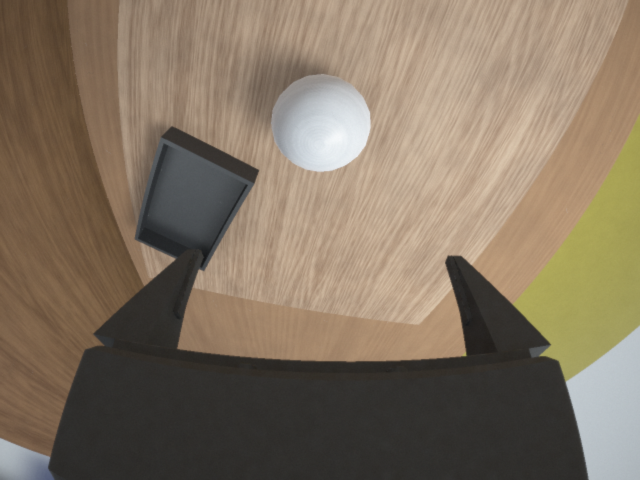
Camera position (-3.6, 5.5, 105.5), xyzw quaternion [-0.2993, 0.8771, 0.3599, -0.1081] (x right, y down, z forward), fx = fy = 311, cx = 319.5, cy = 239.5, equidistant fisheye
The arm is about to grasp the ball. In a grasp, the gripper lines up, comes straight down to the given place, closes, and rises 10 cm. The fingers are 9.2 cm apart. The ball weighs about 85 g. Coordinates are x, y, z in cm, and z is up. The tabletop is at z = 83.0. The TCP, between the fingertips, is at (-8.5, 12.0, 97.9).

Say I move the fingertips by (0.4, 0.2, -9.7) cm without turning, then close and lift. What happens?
It slips out of the fingers as they lift.
